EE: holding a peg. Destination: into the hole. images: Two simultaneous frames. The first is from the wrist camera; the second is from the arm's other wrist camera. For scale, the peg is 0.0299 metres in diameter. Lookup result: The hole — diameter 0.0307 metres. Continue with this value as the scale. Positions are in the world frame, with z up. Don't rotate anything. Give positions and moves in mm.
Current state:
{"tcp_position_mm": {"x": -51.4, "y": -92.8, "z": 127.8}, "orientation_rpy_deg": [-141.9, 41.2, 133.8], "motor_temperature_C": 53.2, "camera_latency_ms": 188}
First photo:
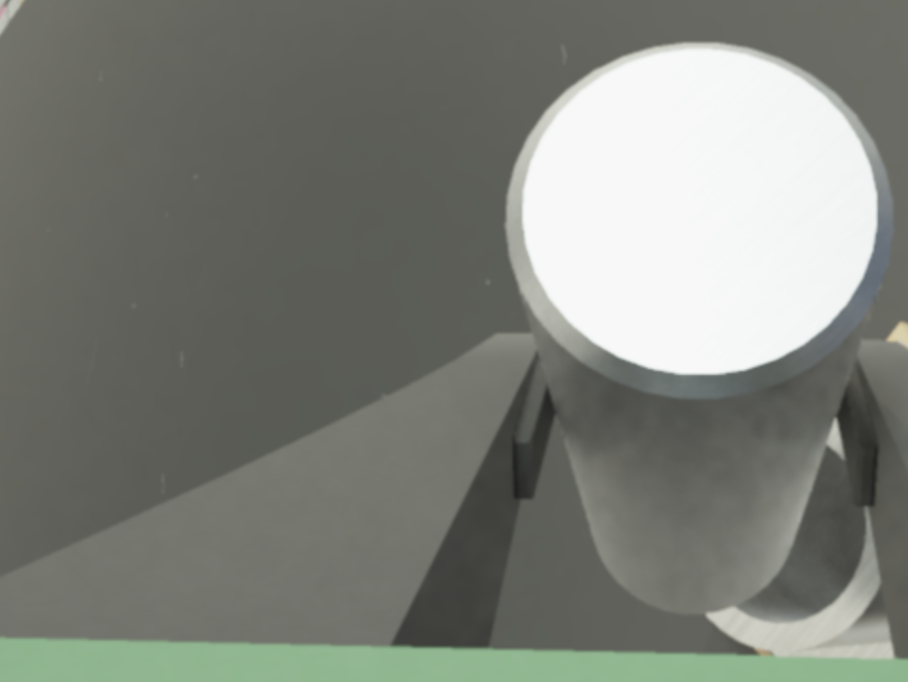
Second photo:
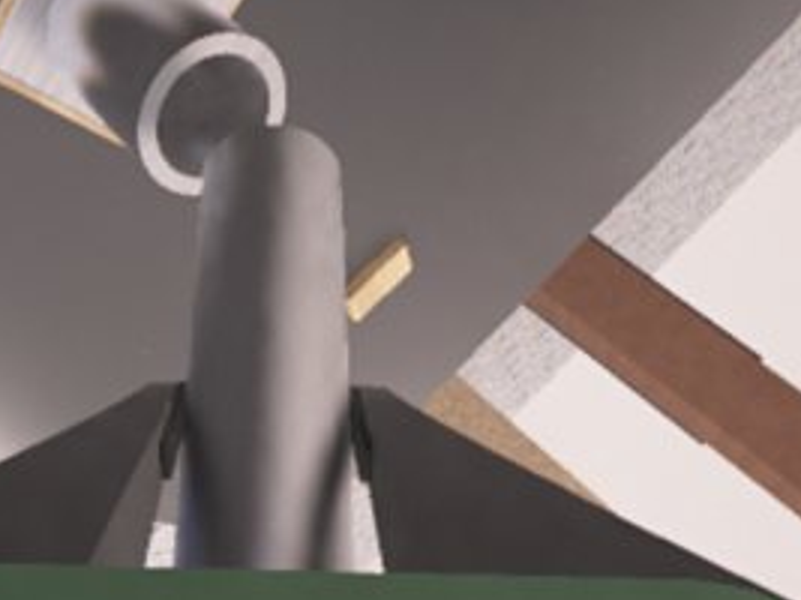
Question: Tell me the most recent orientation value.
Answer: [-141.9, 41.2, 133.8]
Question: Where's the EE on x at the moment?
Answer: -51.4
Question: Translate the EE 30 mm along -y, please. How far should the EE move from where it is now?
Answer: {"x": 0.0, "y": -30.0, "z": 0.0}
